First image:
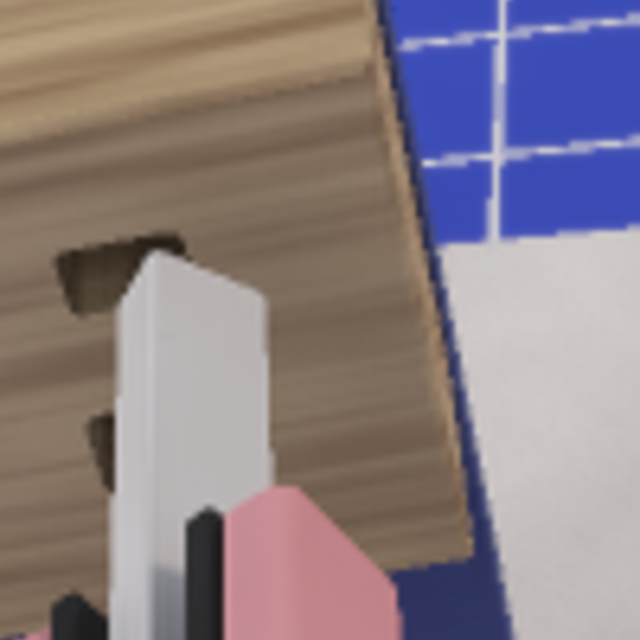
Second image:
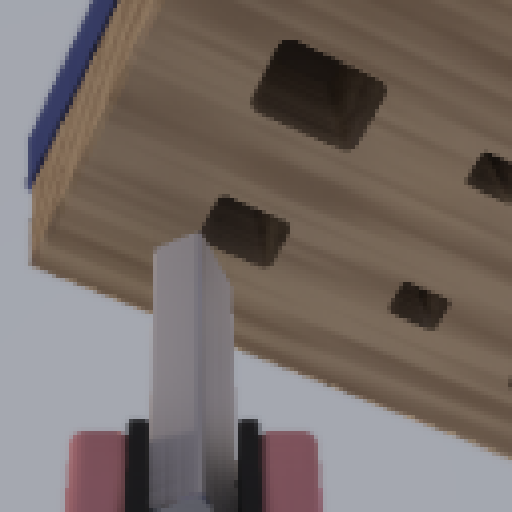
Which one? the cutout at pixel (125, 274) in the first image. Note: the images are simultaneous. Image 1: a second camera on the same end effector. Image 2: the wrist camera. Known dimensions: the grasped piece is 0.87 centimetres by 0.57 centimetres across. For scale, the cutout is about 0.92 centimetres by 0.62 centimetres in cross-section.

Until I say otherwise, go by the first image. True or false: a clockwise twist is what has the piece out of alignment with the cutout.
True

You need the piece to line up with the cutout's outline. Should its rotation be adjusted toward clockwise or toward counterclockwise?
It should be adjusted toward counterclockwise.

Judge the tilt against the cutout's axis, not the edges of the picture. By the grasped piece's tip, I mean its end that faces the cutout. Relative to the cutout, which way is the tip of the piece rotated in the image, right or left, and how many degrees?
Right, 1.9 degrees

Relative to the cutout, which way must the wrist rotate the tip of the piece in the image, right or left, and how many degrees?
Left, 1.9 degrees

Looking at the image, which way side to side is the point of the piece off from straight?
Right

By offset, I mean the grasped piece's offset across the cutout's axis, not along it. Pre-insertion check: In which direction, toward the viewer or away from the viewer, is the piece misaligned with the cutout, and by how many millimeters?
Toward the viewer, 4.1 mm

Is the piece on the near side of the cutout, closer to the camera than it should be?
Yes

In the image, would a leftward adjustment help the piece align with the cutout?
Yes

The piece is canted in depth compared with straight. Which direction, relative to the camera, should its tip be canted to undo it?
Toward the camera
